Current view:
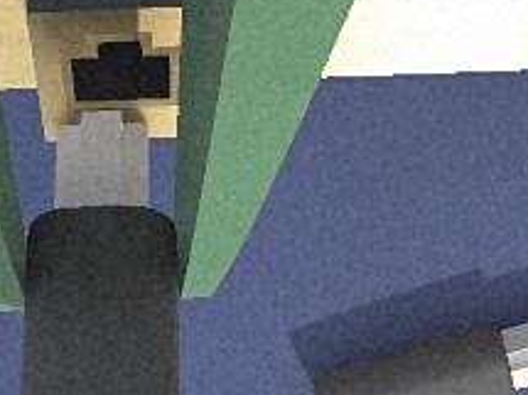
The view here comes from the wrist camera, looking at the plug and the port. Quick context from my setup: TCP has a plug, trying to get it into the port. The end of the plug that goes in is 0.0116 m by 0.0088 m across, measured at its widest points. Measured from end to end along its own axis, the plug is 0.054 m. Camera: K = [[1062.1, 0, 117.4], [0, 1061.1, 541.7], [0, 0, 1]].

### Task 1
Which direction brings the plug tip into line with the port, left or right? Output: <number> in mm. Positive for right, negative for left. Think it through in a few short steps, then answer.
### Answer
Leading end at (103, 141), port at (121, 78)
Gap along the axis ≈ 0.2 mm
Pushed straight in, it lands at (103, 140)
Its miss has a component of 17.2 px left
Scale that way ≈ 7.94 px/mm
Offset = 17.2 / 7.94 = 2.2 mm
=> 2.2
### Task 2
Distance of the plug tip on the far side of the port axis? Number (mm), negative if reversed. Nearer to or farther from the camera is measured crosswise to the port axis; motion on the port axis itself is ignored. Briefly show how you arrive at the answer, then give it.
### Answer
Leading end at (103, 141), port at (121, 78)
Gap along the axis ≈ 0.2 mm
Pushed straight in, it lands at (103, 140)
Its miss has a component of 61.3 px to the far side
Scale that way ≈ 5.96 px/mm
Offset = 61.3 / 5.96 = 10.3 mm
=> 10.3
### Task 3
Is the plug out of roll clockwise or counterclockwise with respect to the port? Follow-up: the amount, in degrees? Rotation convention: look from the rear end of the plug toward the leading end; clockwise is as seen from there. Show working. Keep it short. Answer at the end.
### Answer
Across its leading end, its midline runs from (59, 142) to (148, 140)
Matched to the port, that would run from (59, 142) to (148, 139)
So it's rolled about 1° clockwise
=> 1° clockwise
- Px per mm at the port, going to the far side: 6.4
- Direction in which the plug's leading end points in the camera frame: [0.01, -0.93, 0.37]
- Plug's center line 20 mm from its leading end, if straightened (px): (102, 268)
